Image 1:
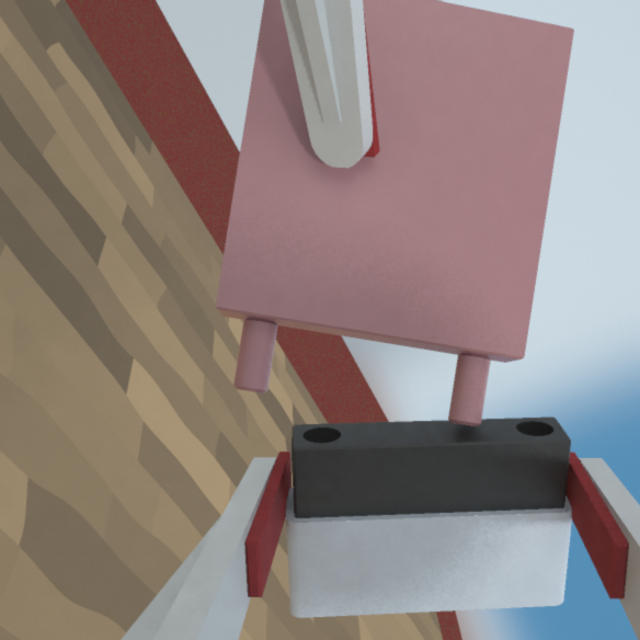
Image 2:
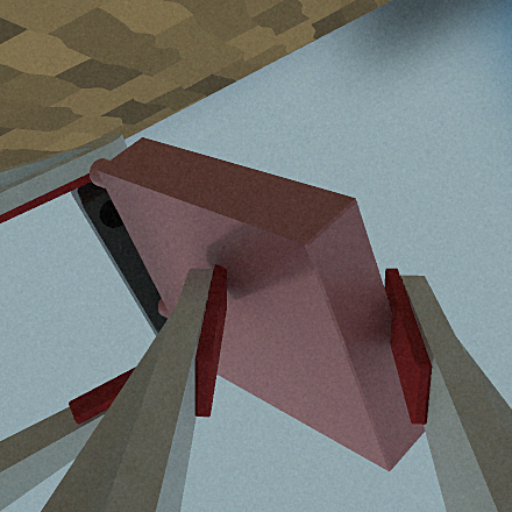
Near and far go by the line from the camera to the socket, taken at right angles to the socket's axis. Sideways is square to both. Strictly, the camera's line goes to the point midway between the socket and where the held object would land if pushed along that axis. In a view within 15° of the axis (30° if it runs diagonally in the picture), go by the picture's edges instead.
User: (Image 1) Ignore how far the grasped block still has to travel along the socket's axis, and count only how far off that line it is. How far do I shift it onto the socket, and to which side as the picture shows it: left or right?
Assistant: 13.0 mm to the right

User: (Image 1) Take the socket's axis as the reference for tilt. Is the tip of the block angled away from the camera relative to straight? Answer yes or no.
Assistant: no

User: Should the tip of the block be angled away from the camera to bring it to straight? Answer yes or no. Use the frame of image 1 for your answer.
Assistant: yes

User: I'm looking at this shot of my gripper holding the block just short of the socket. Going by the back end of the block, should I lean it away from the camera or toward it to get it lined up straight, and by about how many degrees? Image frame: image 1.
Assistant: Toward the camera, 23°

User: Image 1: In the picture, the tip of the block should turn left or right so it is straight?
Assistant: right

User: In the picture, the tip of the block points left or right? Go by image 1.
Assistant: left
